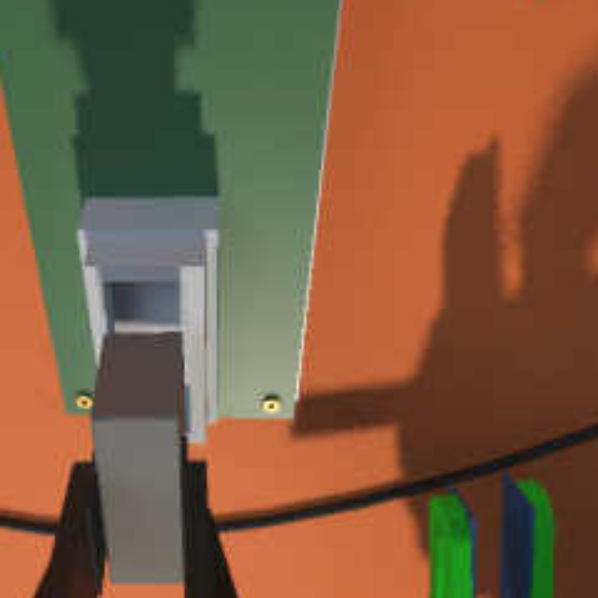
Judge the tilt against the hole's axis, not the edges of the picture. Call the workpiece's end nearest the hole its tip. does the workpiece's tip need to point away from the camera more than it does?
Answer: no
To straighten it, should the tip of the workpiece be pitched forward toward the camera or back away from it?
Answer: The tip should be pitched forward toward the camera.
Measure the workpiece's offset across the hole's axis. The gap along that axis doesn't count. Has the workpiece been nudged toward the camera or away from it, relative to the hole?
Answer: Away from it
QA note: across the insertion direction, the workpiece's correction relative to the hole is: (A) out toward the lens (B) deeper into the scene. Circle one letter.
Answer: A
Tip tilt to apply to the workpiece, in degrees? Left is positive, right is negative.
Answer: -2°
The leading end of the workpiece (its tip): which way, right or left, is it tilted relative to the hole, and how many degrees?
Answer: Left, 2°
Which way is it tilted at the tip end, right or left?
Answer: left
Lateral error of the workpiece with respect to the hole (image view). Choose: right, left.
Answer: Right
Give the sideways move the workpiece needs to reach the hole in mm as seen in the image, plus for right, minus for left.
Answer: -1.0 mm
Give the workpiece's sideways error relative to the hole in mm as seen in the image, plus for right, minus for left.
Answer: +1.0 mm
